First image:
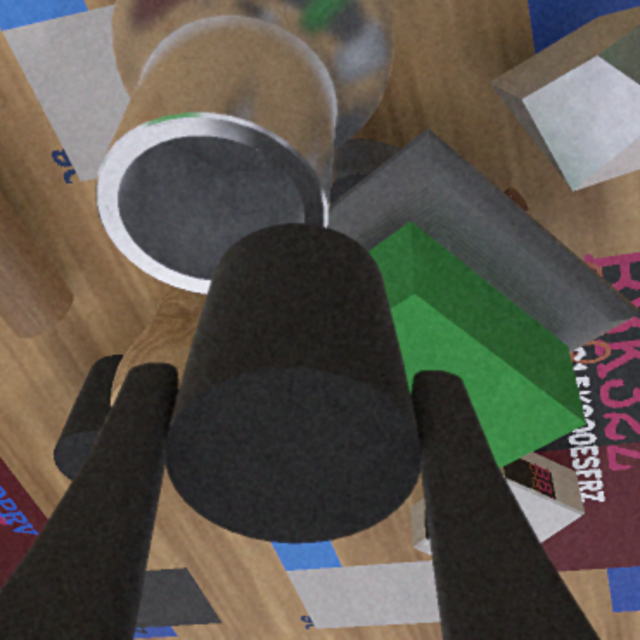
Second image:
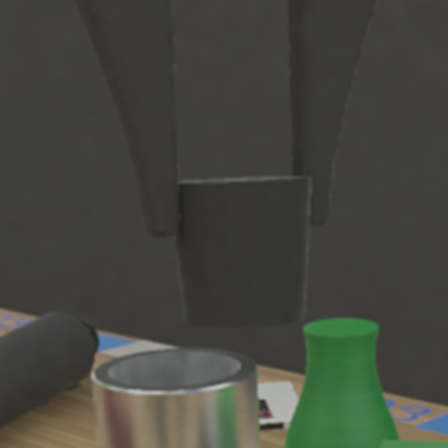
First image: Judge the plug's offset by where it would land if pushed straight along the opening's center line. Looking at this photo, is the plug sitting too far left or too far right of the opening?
It's sitting too far right.
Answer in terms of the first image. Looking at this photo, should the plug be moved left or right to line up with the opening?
It should be moved left.
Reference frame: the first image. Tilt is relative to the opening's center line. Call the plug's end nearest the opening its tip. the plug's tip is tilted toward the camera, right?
no
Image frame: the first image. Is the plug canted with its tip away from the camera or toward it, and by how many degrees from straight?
Tip away from the camera, 6°
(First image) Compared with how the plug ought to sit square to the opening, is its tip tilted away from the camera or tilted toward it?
Away from the camera
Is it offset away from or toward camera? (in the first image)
Away
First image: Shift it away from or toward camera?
Toward
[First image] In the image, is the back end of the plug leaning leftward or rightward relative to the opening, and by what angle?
Rightward, 3°
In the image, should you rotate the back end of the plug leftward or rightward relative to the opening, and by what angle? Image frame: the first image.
Leftward, 3°
